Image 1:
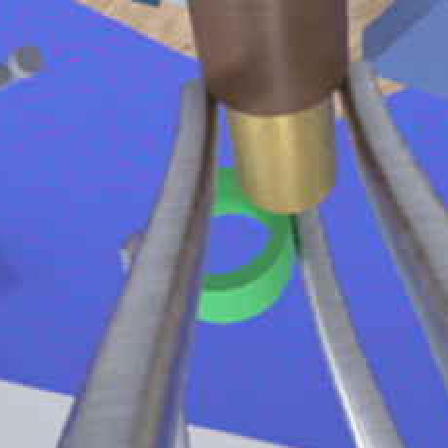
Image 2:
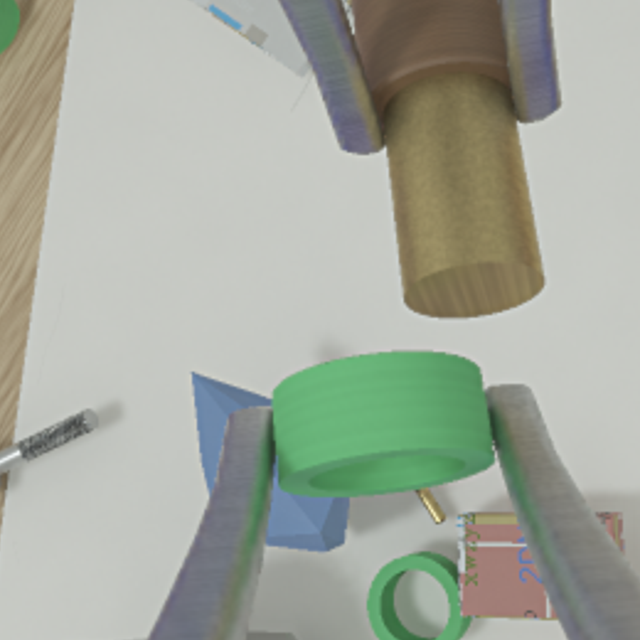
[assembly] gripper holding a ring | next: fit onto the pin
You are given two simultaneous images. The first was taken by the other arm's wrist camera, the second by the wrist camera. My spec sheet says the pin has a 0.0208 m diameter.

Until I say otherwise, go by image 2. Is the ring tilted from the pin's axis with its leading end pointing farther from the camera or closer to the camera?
Closer
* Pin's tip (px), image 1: (286, 169)
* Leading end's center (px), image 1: (220, 225)
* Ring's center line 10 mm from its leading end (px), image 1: (226, 250)
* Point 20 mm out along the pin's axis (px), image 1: (293, 226)
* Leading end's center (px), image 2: (376, 384)
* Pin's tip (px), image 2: (474, 292)
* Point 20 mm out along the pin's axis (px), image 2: (493, 425)
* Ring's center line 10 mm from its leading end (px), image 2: (385, 454)
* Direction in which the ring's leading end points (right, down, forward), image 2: [-0.11, -0.92, 0.38]
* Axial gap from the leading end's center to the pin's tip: 12.5 mm
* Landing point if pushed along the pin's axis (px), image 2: (368, 302)
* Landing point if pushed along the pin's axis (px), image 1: (212, 189)
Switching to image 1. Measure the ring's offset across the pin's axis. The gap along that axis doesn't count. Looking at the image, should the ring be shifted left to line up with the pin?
No
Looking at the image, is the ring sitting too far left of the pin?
Yes
